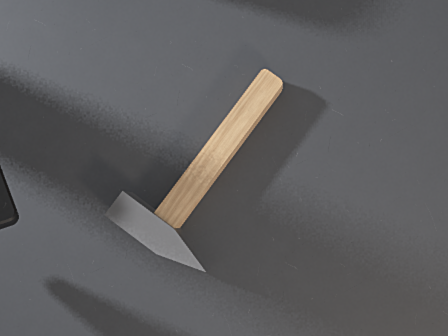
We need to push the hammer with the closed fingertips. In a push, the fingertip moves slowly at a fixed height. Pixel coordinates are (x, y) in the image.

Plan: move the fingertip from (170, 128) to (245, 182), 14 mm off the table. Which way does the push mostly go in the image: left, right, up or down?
right

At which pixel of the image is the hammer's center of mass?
(161, 221)

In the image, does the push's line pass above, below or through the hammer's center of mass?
Above it

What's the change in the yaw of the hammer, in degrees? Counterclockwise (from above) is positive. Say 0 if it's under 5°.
-33
